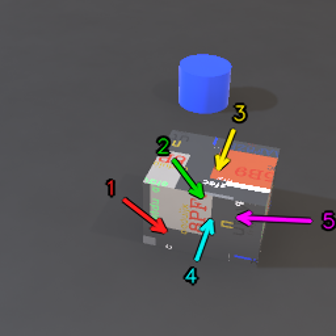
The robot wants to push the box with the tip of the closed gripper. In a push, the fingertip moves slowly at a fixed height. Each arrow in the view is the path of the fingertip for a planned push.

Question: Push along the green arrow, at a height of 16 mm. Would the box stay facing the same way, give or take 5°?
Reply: No
